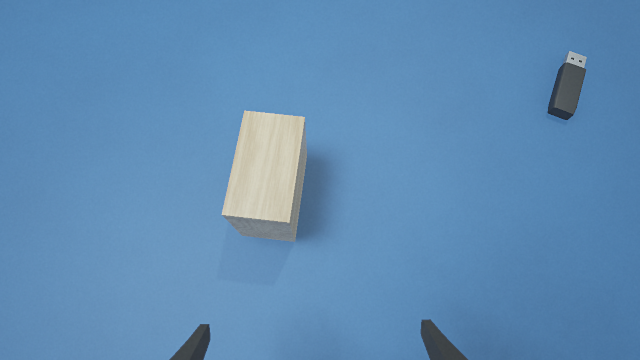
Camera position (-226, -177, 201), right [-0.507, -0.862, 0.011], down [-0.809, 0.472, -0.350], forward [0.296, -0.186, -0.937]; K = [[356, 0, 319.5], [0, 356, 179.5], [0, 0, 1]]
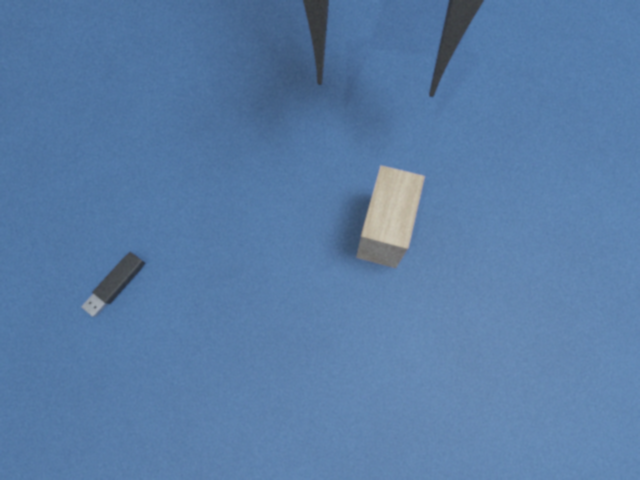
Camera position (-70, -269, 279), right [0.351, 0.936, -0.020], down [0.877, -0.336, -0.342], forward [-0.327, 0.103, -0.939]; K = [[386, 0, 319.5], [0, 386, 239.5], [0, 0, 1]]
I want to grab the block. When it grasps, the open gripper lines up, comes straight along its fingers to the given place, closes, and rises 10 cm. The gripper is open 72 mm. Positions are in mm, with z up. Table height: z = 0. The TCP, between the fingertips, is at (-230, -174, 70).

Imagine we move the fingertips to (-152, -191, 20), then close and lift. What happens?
It's held firmly, and lifts cleanly.
